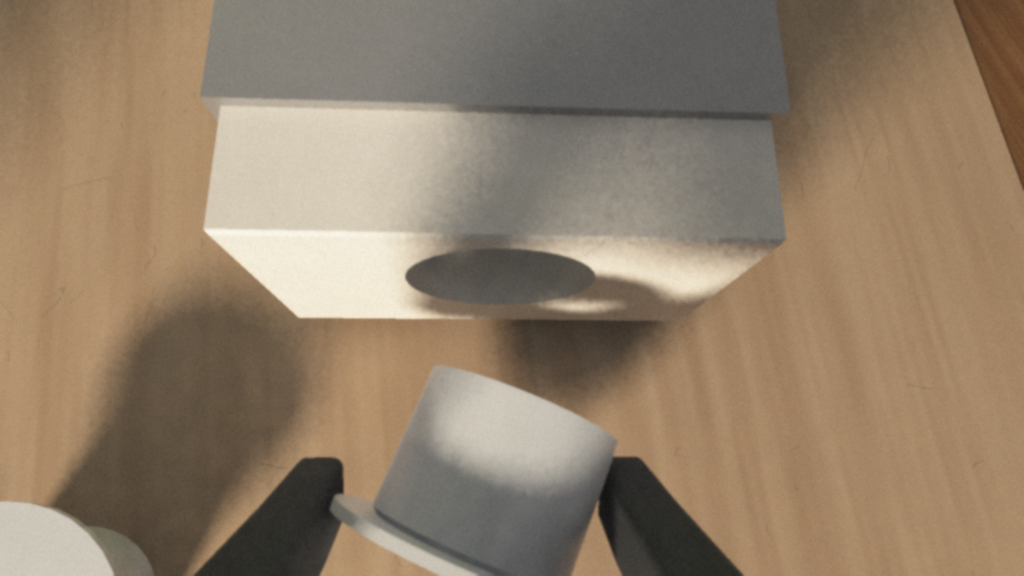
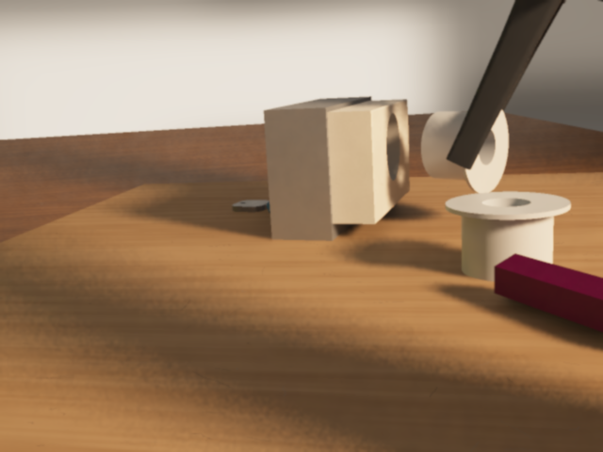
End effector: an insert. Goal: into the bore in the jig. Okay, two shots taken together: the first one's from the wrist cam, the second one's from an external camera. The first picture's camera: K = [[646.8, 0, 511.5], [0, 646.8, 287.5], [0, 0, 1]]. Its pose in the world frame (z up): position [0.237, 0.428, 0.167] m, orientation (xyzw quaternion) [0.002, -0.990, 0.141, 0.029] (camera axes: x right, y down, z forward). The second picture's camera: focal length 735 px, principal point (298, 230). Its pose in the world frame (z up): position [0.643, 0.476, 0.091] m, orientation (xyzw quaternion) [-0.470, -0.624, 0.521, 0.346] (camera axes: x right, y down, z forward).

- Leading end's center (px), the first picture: (523, 406)
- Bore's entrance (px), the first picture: (500, 280)
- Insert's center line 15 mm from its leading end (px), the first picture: (493, 482)
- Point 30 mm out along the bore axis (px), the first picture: (500, 433)
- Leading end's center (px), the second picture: (438, 145)
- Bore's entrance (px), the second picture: (393, 146)
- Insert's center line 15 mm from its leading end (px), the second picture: (462, 146)
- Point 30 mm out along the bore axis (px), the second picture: (446, 145)
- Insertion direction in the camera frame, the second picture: [-0.95, -0.02, 0.32]
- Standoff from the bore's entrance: 25 mm
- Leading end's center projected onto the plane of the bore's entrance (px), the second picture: (394, 146)
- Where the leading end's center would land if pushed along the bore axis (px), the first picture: (522, 280)
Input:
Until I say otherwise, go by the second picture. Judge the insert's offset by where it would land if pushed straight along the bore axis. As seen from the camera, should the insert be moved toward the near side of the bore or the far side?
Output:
near
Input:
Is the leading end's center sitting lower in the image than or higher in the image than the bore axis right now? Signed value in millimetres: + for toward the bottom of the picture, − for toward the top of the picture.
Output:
0
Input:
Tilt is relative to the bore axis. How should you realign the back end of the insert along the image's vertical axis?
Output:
Tilt it up
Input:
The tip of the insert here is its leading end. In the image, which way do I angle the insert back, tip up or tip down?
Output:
Tip down
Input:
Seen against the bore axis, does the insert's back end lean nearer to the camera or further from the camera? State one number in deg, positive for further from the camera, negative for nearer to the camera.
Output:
-22
